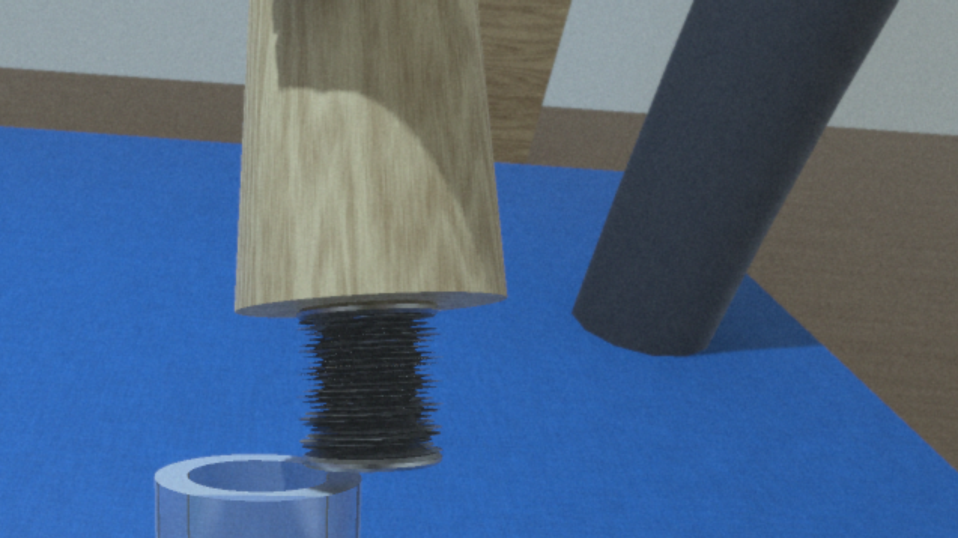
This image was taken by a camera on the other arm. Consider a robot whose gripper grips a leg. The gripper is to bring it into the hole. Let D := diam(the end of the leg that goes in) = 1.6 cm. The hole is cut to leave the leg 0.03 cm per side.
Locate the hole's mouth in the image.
[257, 474]

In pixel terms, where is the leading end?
[370, 463]

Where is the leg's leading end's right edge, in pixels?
[437, 461]

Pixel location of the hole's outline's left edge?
[188, 472]

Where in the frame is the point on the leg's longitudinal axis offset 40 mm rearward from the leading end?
[361, 92]

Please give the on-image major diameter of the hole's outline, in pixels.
142 px

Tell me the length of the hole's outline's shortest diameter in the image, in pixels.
32 px

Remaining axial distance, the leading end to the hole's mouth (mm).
2.3 mm

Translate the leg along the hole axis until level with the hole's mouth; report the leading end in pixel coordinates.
[369, 483]

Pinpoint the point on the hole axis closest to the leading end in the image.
[258, 455]

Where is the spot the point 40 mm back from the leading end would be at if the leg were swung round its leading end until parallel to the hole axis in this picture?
[383, 80]

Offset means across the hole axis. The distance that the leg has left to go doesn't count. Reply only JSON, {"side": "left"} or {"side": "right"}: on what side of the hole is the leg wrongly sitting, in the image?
{"side": "right"}

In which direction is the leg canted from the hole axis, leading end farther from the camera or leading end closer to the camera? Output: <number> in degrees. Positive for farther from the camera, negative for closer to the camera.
-5

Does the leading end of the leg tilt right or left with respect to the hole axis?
Right

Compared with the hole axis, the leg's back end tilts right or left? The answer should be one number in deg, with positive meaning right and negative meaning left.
-3

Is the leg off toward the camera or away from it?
toward

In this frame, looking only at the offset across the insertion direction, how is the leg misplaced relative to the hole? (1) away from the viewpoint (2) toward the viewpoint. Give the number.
2
